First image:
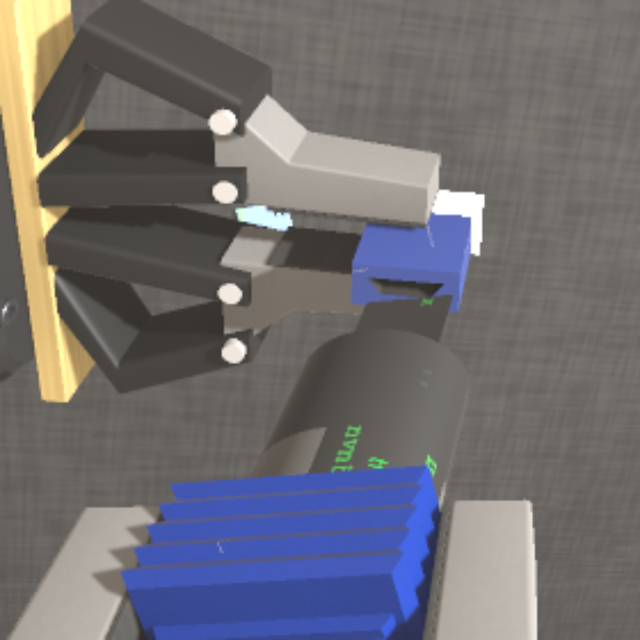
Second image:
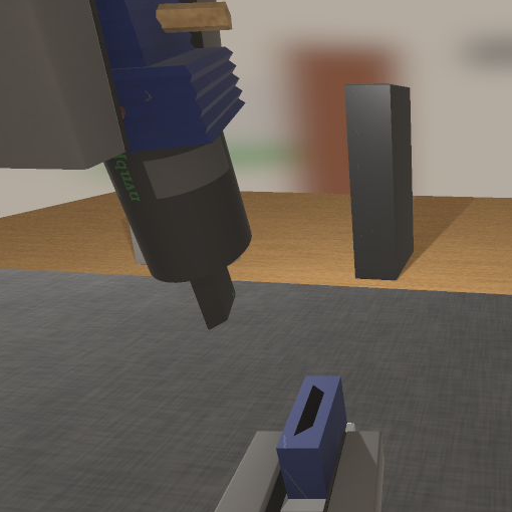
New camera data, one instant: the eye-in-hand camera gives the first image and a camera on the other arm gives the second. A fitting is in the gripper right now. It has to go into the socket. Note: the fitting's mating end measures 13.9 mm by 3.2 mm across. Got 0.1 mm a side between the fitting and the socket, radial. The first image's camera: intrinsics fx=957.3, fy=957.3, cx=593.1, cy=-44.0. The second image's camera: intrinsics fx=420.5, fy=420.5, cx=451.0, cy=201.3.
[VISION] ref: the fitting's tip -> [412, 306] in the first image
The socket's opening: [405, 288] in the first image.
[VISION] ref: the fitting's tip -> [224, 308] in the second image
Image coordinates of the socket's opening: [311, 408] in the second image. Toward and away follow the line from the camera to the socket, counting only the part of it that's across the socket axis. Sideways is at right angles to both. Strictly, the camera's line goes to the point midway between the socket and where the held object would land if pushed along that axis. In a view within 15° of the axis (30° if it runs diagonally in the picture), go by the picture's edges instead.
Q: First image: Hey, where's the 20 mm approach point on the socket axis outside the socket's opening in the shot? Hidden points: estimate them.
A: [382, 370]

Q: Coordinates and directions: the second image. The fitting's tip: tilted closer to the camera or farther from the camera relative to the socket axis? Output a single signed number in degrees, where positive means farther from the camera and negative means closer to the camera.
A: 2

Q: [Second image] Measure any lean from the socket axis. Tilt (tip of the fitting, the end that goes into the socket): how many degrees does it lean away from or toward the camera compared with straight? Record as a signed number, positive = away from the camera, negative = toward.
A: 2°

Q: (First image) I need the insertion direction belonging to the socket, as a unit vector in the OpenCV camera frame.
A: [0.01, -0.36, 0.93]

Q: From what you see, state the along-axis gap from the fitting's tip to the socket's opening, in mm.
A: 24.9 mm

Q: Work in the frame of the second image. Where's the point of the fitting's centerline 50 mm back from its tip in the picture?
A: [146, 82]

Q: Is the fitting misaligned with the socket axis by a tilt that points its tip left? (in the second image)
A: No

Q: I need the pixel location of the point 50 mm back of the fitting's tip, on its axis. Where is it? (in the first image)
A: [299, 622]

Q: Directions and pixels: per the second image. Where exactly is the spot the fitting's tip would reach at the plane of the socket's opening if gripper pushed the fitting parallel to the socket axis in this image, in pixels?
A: [245, 390]

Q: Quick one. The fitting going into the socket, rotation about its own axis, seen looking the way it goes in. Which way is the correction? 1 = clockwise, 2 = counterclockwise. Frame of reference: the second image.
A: 1

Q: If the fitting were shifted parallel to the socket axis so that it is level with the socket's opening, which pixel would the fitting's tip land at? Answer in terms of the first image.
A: [438, 209]

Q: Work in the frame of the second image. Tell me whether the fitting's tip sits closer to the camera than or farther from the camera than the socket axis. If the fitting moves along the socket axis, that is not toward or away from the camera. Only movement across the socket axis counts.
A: Farther

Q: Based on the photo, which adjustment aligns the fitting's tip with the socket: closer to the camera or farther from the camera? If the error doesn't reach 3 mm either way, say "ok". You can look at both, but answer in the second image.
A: Closer
